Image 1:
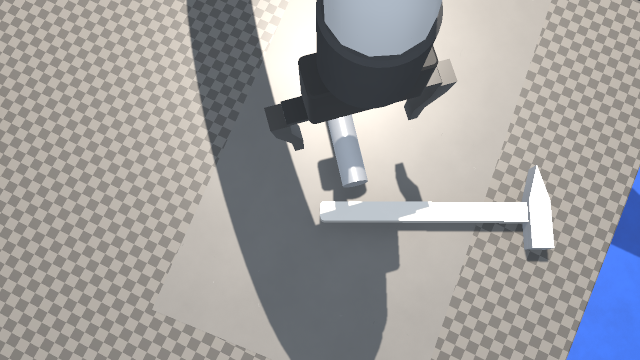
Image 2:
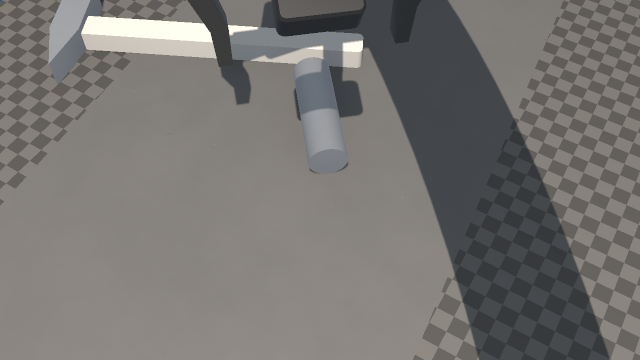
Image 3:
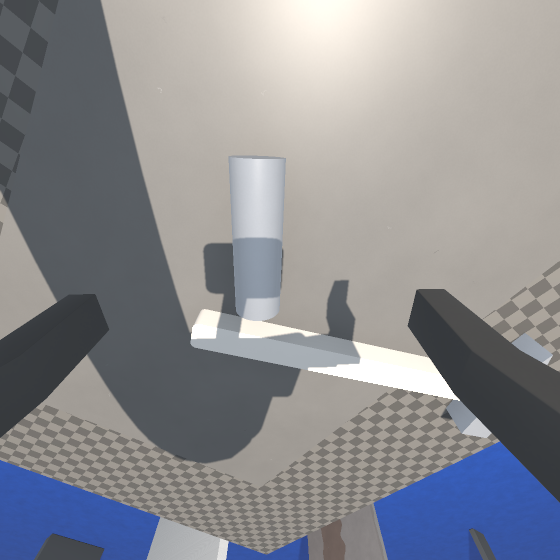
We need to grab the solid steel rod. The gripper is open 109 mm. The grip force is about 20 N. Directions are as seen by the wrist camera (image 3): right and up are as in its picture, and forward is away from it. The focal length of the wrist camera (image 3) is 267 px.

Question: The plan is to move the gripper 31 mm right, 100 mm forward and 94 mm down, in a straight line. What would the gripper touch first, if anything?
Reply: Nothing

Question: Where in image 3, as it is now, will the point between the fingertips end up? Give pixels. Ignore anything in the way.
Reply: (311, 423)

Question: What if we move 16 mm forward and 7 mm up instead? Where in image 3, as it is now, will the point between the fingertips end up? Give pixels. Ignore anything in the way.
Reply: (259, 289)

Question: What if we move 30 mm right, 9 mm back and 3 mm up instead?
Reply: (347, 305)
